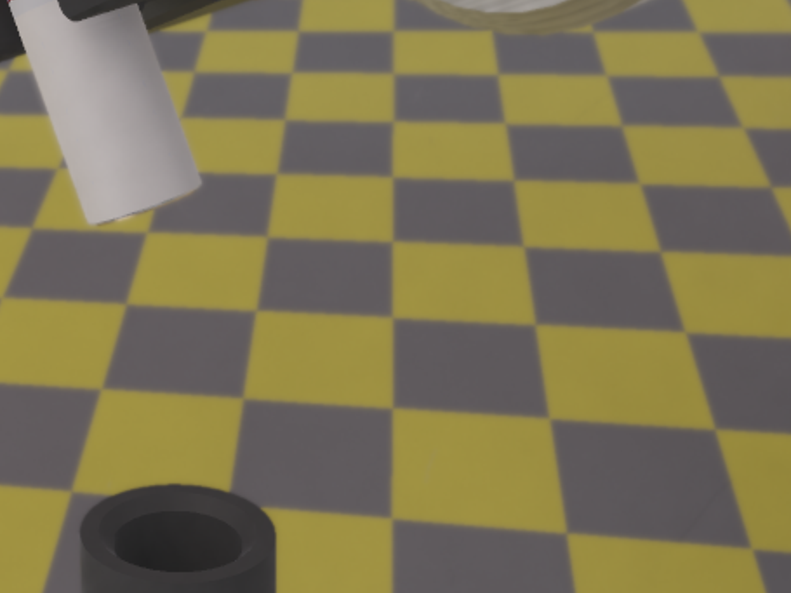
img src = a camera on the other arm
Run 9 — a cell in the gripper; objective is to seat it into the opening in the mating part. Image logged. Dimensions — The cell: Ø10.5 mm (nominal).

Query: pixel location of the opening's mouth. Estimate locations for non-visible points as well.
(177, 529)

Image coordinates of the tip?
(146, 206)

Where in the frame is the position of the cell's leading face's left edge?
(91, 226)

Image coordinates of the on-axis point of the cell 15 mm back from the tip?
(87, 44)

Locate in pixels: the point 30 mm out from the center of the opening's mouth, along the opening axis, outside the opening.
(173, 184)

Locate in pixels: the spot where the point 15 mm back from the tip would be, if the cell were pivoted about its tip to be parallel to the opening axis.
(143, 35)

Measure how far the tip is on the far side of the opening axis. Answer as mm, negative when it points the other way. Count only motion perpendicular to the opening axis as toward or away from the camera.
7.1

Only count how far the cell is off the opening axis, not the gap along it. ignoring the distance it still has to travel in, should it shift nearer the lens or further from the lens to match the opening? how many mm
nearer the lens, 7.1 mm

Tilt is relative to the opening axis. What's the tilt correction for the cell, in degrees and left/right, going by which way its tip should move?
19° left

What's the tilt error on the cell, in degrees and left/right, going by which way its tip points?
19° right

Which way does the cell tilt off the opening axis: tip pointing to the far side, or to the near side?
Near side
